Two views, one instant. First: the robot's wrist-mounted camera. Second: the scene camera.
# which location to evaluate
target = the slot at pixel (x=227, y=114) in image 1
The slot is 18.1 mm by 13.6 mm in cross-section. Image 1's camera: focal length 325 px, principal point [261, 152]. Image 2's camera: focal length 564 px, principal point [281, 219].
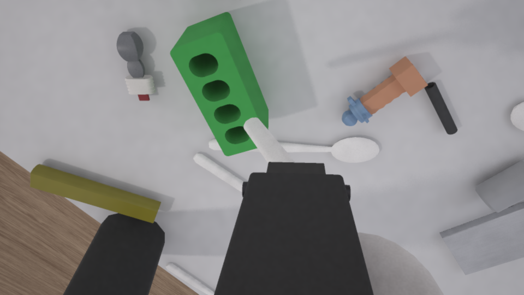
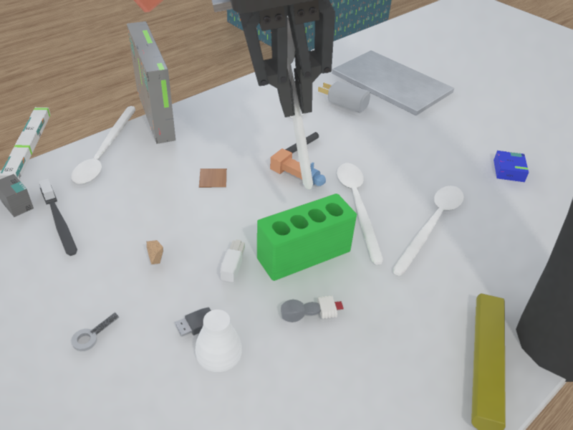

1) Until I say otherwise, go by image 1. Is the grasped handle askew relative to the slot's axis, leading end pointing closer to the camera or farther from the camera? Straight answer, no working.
Farther
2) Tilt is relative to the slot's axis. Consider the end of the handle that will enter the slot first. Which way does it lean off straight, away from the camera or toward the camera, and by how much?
Away from the camera, 12.9°
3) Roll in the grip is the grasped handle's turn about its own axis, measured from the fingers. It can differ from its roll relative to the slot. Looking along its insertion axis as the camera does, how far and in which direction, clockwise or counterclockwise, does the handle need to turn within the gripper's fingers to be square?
It needs to turn 24.3° clockwise in the fingers.
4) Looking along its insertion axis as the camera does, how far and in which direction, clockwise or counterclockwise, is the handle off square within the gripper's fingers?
It's 24.3° counterclockwise off square in the fingers.
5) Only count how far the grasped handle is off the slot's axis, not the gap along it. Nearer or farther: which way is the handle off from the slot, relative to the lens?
Nearer
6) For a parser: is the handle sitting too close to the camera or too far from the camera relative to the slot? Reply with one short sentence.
It is too close to the camera.
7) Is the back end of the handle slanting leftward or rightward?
It slants rightward.
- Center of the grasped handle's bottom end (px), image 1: [249, 121]
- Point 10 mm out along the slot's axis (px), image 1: [225, 122]
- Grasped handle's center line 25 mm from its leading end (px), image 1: [262, 138]
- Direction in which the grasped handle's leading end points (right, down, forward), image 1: [-0.31, -0.44, 0.84]
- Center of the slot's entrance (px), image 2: [317, 215]
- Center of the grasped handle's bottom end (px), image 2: [308, 188]
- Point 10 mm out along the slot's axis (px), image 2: [318, 207]
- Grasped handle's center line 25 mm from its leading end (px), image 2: [304, 161]
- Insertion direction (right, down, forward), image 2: [-0.04, 0.73, 0.68]
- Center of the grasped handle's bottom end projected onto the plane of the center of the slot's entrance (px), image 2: [307, 203]
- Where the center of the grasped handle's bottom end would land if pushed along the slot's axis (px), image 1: [251, 106]
